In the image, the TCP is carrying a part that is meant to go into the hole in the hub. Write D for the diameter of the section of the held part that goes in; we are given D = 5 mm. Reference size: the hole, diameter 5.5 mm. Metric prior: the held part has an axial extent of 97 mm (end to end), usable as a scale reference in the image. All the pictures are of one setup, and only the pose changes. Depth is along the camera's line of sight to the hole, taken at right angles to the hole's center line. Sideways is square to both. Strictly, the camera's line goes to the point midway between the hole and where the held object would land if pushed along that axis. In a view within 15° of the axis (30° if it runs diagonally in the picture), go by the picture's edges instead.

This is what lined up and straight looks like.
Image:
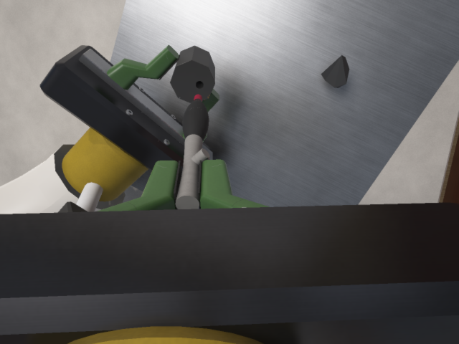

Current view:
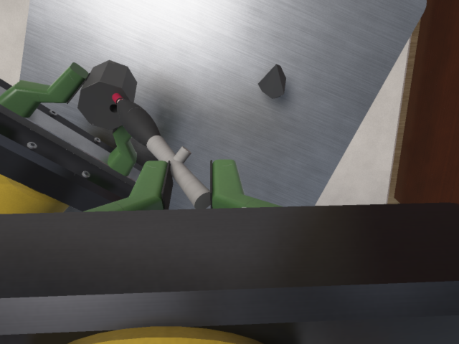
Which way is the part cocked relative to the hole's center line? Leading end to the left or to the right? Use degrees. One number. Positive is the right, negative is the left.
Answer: -23
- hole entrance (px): (114, 108)
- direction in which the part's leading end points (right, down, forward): [-0.57, -0.55, 0.61]

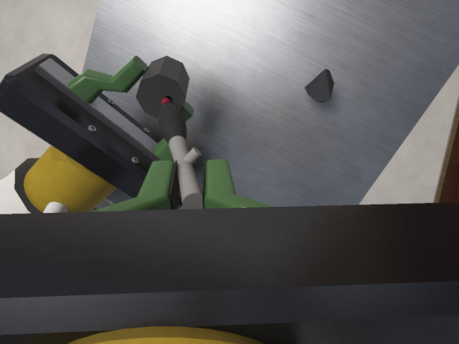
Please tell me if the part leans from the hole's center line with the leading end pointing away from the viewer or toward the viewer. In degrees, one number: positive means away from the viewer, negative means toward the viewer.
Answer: 6
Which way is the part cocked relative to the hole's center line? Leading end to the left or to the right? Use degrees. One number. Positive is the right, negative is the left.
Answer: -12
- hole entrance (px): (168, 100)
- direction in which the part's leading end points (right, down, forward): [-0.27, -0.56, 0.78]

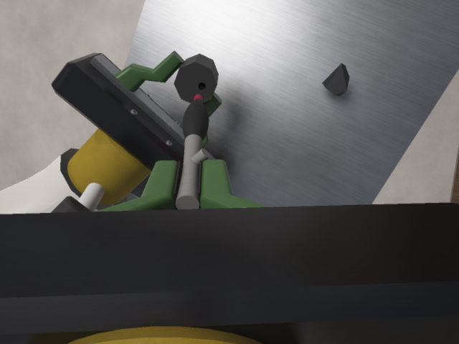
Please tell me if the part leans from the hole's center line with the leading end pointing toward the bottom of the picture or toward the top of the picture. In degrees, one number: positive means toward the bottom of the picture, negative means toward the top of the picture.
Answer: -7
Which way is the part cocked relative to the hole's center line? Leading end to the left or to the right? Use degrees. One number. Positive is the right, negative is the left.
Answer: -2
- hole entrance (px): (202, 86)
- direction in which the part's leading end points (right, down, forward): [-0.05, -0.59, 0.80]
